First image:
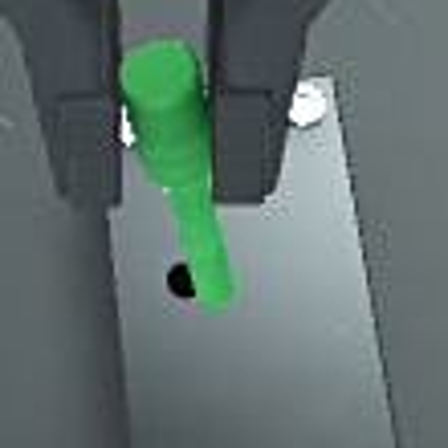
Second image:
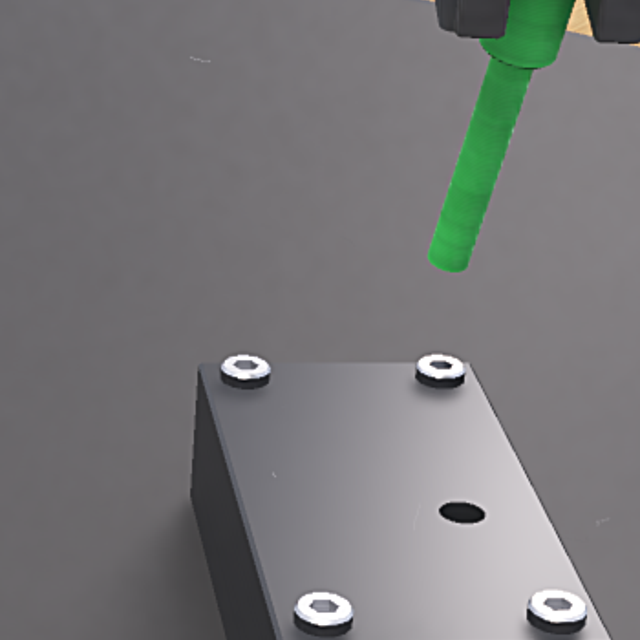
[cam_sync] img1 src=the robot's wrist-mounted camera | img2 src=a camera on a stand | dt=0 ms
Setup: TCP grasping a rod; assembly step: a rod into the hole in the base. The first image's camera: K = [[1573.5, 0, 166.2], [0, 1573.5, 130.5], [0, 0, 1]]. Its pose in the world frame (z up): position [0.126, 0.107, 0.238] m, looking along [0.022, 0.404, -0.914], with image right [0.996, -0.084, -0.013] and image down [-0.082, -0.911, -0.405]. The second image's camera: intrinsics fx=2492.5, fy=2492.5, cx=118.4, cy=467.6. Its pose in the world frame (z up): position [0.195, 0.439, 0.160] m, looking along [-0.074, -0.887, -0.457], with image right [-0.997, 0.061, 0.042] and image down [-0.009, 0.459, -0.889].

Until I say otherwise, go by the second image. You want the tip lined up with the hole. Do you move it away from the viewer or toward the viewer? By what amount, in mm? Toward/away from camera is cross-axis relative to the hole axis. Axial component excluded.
9.8 mm toward
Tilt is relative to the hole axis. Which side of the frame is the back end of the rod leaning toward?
Right
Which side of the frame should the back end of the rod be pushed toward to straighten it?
Left
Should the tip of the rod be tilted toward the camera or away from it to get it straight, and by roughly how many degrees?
Toward the camera, 10.9°
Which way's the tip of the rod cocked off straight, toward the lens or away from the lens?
Away
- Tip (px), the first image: (214, 287)
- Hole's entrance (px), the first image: (185, 280)
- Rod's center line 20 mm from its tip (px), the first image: (191, 201)
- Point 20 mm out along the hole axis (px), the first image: (185, 232)
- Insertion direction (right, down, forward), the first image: [0.01, 0.40, 0.91]
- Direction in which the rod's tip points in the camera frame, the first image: [0.16, 0.58, 0.80]
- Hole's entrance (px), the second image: (462, 512)
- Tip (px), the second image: (447, 259)
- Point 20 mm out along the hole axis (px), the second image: (480, 361)
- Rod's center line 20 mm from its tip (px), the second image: (494, 117)
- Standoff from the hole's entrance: 28.2 mm
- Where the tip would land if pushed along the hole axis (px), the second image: (424, 471)
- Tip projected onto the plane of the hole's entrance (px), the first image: (211, 349)
